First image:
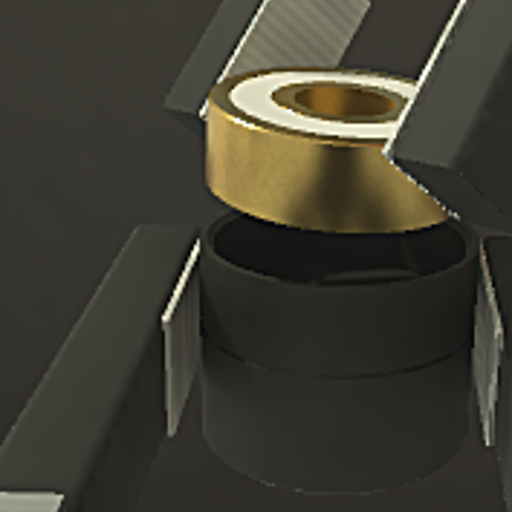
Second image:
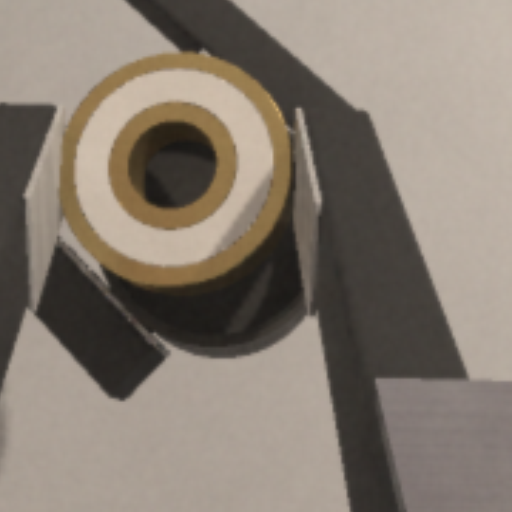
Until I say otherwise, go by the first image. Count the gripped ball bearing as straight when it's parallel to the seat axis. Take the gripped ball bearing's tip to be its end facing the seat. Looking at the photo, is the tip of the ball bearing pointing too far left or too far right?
It's pointing too far left.
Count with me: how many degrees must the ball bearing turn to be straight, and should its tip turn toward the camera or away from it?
4 degrees, toward the camera.
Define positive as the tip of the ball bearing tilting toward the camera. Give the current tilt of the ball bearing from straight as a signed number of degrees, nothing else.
-4
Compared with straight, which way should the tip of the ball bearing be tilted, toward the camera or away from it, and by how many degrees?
Toward the camera, 4°
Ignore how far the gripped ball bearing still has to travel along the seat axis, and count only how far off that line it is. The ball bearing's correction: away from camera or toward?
Away from the camera.
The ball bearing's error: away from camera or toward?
Toward the camera.
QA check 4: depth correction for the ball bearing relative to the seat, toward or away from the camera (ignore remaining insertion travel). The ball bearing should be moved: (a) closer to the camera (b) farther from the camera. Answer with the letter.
b
